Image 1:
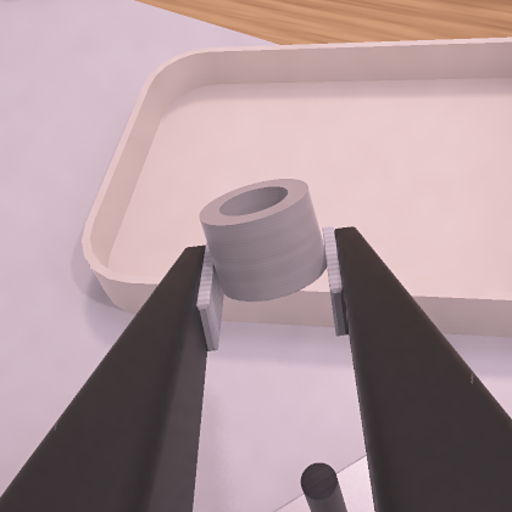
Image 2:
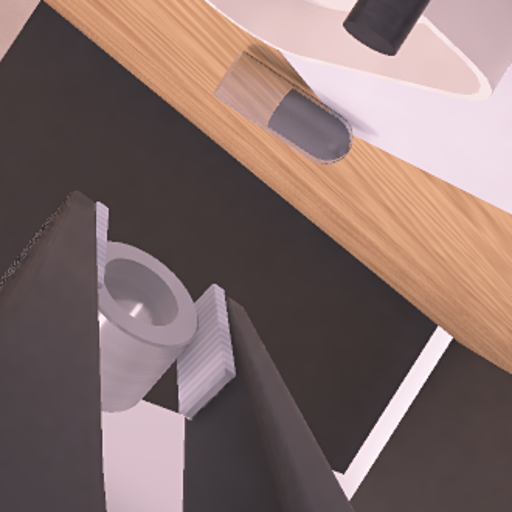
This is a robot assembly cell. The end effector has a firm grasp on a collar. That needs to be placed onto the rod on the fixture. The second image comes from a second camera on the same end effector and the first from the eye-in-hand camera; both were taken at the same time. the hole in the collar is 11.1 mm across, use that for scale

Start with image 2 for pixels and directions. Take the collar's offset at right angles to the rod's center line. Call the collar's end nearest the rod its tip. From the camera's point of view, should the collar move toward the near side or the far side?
Toward the near side.
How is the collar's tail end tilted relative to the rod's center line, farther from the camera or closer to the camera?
Farther
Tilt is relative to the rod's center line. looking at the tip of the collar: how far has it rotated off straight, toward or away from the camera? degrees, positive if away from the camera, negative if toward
-28.9°
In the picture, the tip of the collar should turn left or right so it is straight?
left
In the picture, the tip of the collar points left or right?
right
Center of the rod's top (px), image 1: (318, 480)
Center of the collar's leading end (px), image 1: (275, 274)
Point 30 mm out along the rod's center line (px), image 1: (292, 404)
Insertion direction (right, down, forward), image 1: [0.17, 0.67, 0.72]
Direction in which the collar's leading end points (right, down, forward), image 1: [0.26, 0.92, 0.29]
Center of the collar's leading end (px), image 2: (140, 291)
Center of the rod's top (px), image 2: (369, 38)
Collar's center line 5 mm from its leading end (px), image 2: (120, 317)
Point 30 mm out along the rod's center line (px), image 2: (218, 272)
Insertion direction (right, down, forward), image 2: [0.55, -0.84, 0.04]
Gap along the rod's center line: 38 mm
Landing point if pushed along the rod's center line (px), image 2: (303, 40)
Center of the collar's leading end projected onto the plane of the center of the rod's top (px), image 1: (308, 385)
